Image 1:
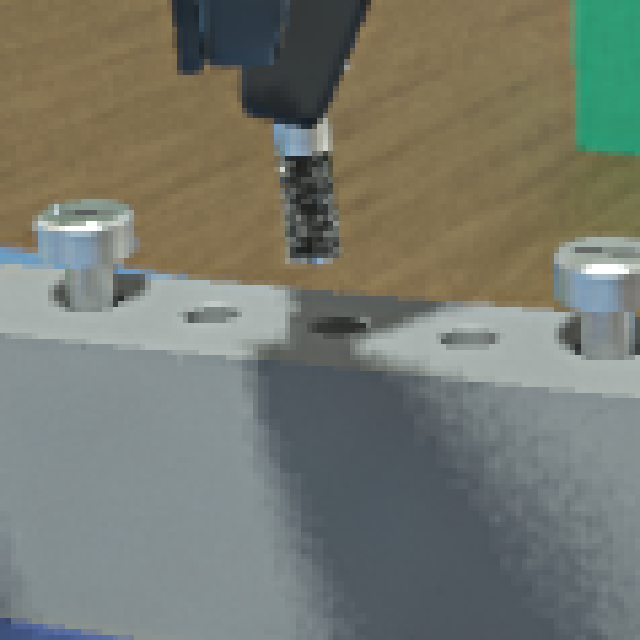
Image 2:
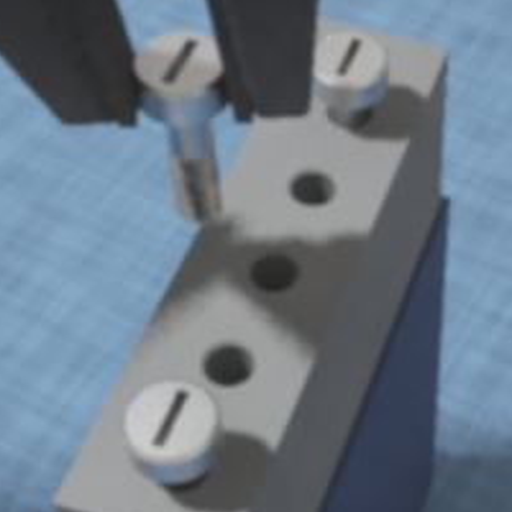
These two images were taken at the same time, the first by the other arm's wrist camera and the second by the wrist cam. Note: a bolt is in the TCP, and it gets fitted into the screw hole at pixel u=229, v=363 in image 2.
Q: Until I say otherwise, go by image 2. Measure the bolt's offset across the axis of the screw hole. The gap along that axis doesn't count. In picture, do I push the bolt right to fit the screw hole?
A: Yes
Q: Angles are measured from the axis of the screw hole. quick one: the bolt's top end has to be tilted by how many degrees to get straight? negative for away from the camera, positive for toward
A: +2°
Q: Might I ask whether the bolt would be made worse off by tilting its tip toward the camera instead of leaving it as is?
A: Yes
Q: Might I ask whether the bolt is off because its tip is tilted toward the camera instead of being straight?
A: Yes
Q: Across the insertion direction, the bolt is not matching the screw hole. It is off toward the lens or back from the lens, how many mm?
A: Back from the lens, 16.9 mm.
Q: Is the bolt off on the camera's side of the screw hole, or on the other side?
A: the other side
